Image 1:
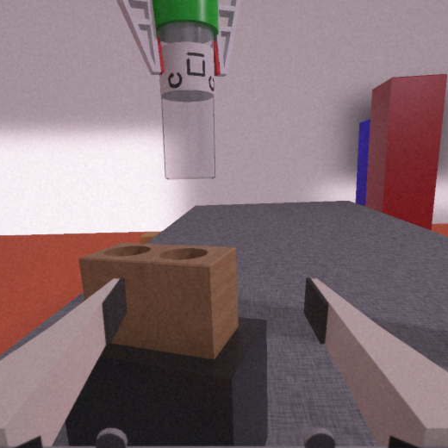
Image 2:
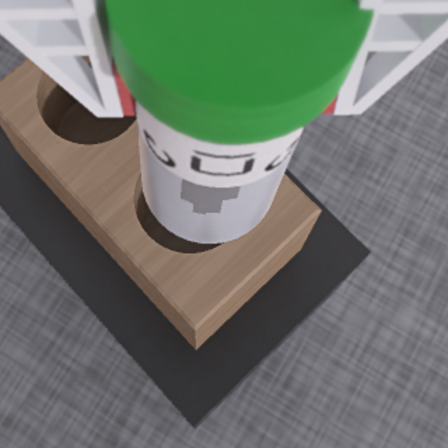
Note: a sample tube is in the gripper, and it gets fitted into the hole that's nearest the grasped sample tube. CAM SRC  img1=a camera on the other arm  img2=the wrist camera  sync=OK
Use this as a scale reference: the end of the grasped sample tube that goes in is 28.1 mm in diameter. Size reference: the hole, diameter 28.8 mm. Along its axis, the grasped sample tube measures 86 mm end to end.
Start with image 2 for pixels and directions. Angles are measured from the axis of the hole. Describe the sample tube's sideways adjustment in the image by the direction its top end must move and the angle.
Left, 2°
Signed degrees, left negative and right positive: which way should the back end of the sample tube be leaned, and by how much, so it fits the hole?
-2°
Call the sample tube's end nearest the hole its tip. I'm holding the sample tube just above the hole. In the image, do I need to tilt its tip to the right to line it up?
Yes
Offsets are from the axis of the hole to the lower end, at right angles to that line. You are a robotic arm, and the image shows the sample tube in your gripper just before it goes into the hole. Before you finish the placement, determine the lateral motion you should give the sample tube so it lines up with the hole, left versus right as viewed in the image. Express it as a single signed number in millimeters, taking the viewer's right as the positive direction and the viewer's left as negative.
-4.2 mm
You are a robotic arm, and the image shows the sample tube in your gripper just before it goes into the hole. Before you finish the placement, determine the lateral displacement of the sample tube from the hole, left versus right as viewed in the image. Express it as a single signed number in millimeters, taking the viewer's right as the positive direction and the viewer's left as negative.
+4.2 mm
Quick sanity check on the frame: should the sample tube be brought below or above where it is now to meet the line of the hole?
Above
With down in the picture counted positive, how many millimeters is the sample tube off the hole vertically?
6.6 mm
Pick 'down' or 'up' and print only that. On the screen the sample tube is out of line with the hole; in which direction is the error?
down
